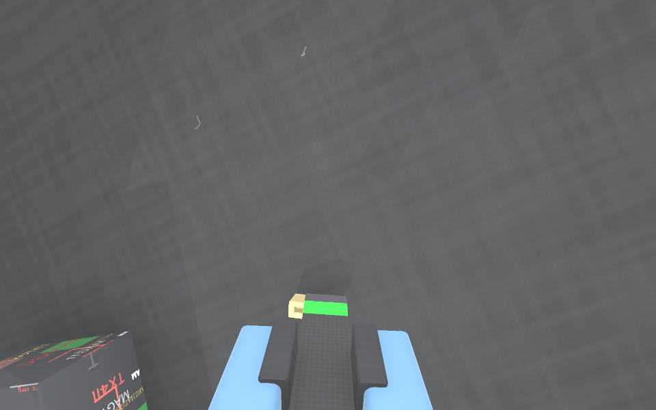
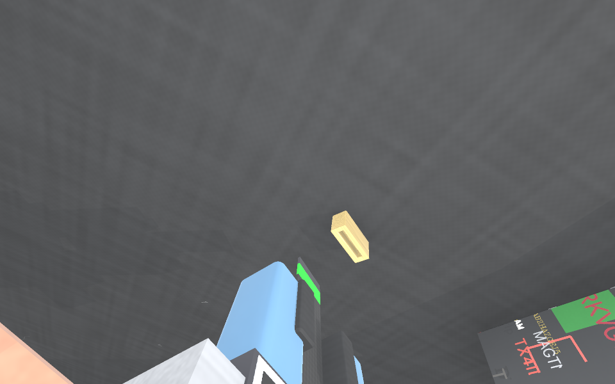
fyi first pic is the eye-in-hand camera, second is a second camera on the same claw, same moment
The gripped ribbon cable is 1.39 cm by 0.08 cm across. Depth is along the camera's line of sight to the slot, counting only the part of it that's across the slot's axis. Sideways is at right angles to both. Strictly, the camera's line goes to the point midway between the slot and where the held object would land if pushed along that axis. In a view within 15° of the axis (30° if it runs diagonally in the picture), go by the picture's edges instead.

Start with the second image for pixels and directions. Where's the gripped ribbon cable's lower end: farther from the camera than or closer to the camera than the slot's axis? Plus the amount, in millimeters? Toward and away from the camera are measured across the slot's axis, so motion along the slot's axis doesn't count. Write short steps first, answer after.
The second image: tip at [309, 271], slot at [350, 244]
The first image: tip at [326, 295], slot at [312, 312]
Let g be the gap along the axis, d the offset away from the second image's camera, and s the offset to the right in the second image
s ≈ -14.3 mm
In the second image it looks 10.5 mm out along the axis: 0.7 g + 0.71 d + 0.06 s = 10.5
In the first image it looks 1.4 mm across the axis (right is positive): -0.98 d - 0.21 s = 1.4
Solving: g = 14.6 mm, d = 1.6 mm
Answer: farther, 1.6 mm
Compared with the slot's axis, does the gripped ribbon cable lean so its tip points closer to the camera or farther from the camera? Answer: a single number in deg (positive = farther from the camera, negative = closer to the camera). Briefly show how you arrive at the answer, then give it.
If it were straight, the gripped ribbon cable would be seen about 50° from end-on
It's seen about 34° from end-on
Its back end leans 50 - 34 = 16° closer to the camera, so its tip points farther from the camera
Answer: +16
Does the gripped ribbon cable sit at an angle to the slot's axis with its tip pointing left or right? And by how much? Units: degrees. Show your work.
Tip at [309, 271]
30 mm back along its center line: [307, 339]
If it were straight, that would be at [292, 358]
The difference has a component of 13.8 px right
At about 3.76 px/mm, that's 13.8 / 3.76 = 3.7 mm
Its back end leans asin(3.7 / 30) = 7° that way, so its tip points left
Answer: left, 7°
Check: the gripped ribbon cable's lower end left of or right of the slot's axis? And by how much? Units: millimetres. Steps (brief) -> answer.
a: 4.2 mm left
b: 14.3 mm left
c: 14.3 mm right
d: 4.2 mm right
Tip at [309, 271], slot at [350, 244]
Gap along the axis ≈ 14.8 mm
Pushed straight in, it lands at [314, 243]
Its miss has a component of 36.0 px left
Scale that way ≈ 2.52 px/mm
Offset = 36.0 / 2.52 = 14.3 mm
Answer: b
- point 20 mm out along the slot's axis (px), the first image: [299, 335]
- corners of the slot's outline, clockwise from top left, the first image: [294, 307], [331, 311], [331, 317], [293, 312]
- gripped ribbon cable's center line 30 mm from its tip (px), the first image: [323, 369]
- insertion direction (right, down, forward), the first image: [0.16, -0.04, 0.99]
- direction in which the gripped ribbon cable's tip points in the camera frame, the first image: [0.01, -0.31, 0.95]
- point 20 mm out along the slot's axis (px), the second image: [348, 286]
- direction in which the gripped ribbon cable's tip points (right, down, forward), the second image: [0.01, -0.31, 0.95]
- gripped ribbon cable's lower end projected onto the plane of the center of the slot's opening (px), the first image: [332, 282]
